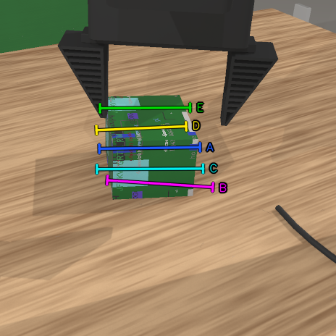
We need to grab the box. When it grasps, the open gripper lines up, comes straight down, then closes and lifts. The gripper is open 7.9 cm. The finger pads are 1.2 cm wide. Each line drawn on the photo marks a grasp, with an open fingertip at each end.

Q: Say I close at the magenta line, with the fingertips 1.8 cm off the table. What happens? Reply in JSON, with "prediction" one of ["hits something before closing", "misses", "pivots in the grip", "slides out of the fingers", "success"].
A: {"prediction": "slides out of the fingers"}
